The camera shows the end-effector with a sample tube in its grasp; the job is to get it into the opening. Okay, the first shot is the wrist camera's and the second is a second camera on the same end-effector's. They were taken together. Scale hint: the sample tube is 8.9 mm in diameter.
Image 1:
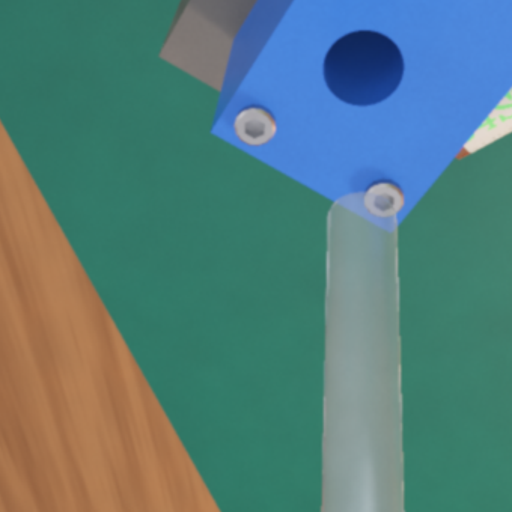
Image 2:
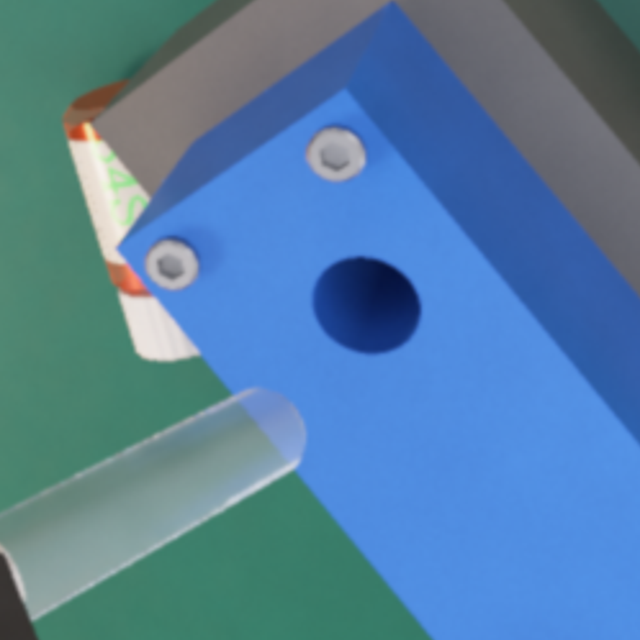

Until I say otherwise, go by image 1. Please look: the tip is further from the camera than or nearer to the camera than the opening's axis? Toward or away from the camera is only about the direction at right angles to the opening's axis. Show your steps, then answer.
Image 1: tip at (361, 210), opening at (363, 68)
Image 2: tip at (271, 428), opening at (365, 305)
Let g be the gap along the axis, d the offset away from image 1's camera, and s the offset to the right in image 1
s ≈ -0.8 mm
In image 1 it looks 18.1 mm out along the axis: 0.4 g + 0.92 d + 0.01 s = 18.1
In image 2 it looks 15.0 mm out along the axis: 0.44 g + 0.02 d + 0.9 s = 15.0
Solving: g = 35.5 mm, d = 4.2 mm
=> Further
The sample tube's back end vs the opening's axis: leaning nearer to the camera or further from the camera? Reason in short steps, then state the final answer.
Tip at (361, 210)
30 mm back along its center line: (362, 422)
If it were straight, that would be at (365, 359)
The difference has a component of 76.0 px further from the camera
At about 6.79 px/mm, that's 76.0 / 6.79 = 11.2 mm
Its back end leans asin(11.2 / 30) = 22° that way, so its tip points nearer to the camera
=> Further
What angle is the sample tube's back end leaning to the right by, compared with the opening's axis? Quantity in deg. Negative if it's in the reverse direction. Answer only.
-1
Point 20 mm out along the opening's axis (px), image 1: (365, 126)
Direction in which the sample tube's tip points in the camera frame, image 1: [0.06, -0.85, 0.53]
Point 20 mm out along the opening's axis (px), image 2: (338, 382)
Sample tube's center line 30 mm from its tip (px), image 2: (86, 527)
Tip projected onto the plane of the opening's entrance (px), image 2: (330, 286)
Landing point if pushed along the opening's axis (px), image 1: (359, 96)
